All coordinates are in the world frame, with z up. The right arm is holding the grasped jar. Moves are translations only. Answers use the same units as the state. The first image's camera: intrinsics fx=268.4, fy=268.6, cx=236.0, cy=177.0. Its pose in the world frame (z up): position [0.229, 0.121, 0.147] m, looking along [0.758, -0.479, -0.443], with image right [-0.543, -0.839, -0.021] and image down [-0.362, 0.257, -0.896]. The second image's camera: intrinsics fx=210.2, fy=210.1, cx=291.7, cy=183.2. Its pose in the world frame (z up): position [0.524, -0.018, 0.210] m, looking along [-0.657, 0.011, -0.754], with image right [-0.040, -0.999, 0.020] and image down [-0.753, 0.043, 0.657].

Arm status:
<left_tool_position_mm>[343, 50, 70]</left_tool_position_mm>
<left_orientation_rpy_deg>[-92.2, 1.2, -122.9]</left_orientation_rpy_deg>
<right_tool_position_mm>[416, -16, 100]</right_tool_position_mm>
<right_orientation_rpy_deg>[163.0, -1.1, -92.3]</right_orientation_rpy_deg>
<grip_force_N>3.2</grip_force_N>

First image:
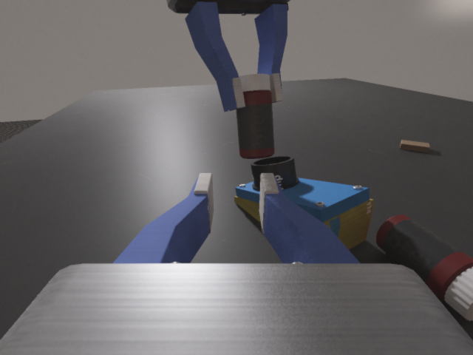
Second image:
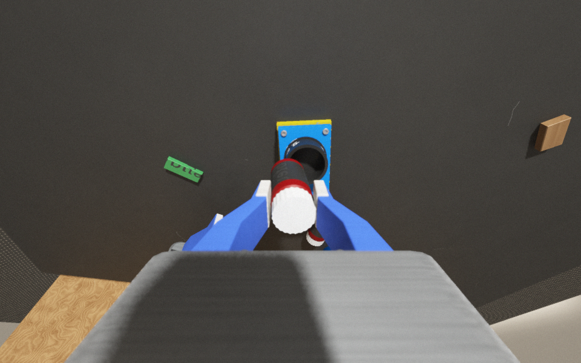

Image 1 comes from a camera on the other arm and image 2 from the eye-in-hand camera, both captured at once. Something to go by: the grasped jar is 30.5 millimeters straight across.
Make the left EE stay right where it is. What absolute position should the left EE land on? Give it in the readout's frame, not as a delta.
[343, 50, 70]
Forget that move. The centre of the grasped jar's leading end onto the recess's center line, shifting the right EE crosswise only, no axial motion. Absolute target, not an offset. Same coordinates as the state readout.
[420, -34, 99]
